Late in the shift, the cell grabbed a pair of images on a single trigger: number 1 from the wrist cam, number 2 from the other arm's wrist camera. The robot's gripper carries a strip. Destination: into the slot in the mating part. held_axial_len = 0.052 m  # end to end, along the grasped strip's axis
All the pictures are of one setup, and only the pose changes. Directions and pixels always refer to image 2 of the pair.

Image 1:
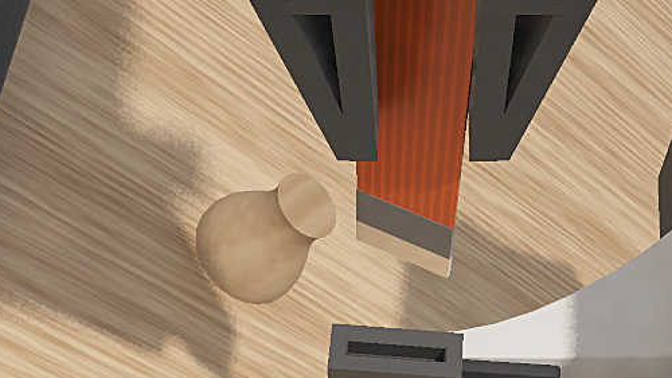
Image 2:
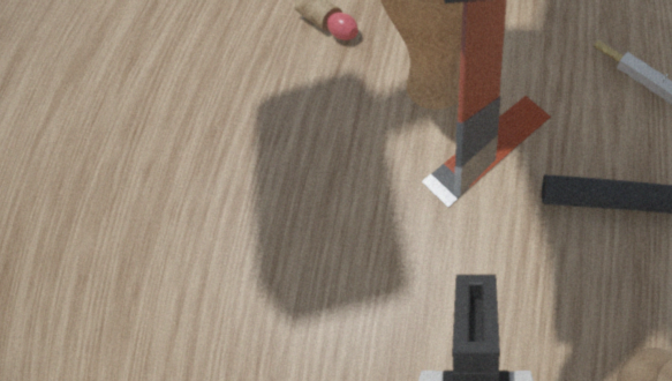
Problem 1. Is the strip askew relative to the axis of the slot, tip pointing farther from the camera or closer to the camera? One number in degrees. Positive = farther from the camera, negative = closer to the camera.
-1
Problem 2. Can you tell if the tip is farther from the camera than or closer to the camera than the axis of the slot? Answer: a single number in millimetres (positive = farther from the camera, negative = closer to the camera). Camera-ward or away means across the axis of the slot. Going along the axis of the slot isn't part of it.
0
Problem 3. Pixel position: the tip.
(476, 175)
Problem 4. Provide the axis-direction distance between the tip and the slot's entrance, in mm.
25

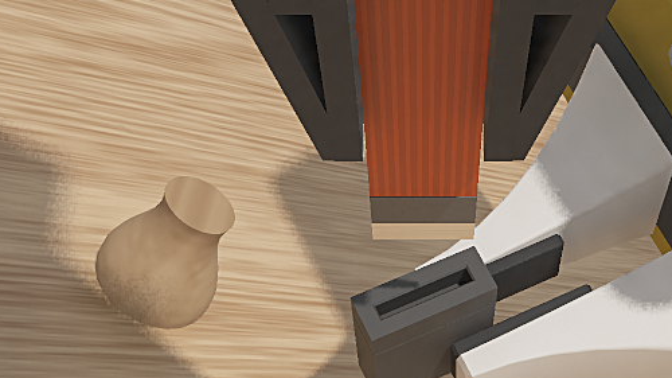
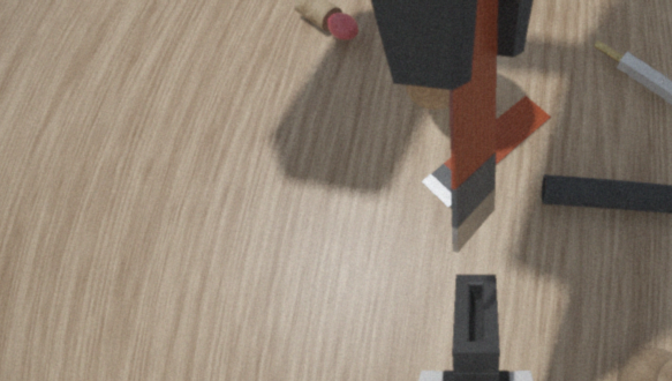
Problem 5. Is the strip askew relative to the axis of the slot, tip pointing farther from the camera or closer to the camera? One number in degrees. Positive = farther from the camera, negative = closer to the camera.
0
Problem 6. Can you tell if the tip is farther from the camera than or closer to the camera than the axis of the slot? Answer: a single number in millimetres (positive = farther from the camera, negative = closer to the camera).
0
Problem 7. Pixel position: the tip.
(475, 229)
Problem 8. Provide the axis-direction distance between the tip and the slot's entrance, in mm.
16

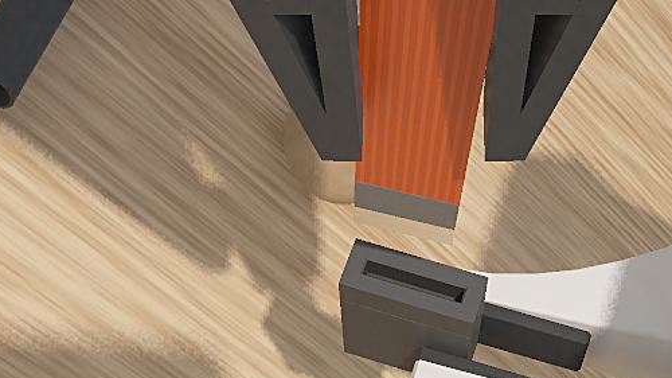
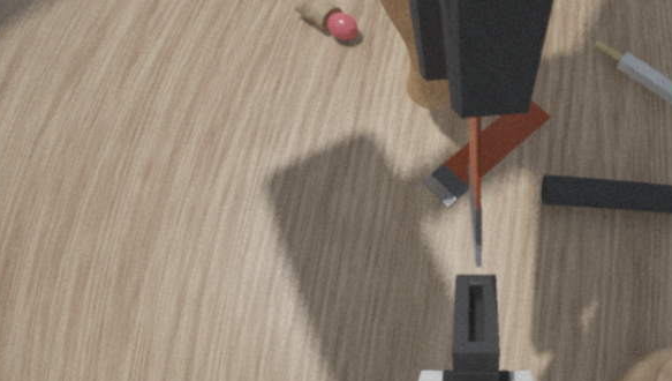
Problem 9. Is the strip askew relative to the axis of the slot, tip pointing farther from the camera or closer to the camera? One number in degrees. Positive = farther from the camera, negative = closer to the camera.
2
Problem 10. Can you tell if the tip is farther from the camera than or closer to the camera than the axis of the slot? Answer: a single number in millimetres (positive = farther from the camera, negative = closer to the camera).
2
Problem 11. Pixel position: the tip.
(475, 240)
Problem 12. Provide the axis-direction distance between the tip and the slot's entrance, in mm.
13

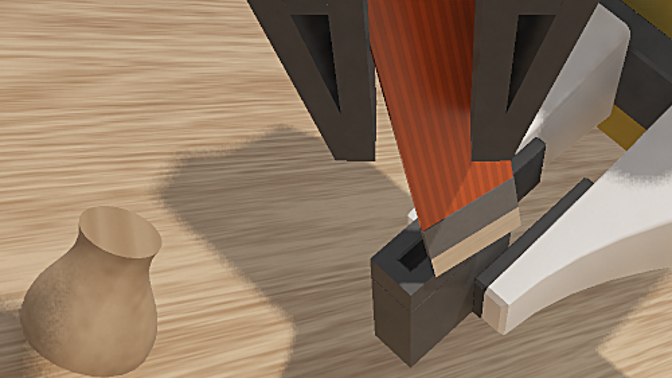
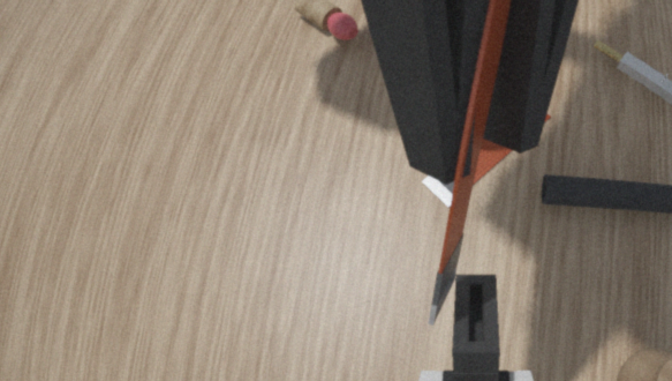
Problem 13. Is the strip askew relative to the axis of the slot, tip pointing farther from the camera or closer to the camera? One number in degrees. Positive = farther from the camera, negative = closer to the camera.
-3
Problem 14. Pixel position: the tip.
(442, 301)
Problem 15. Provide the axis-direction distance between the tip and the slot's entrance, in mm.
2
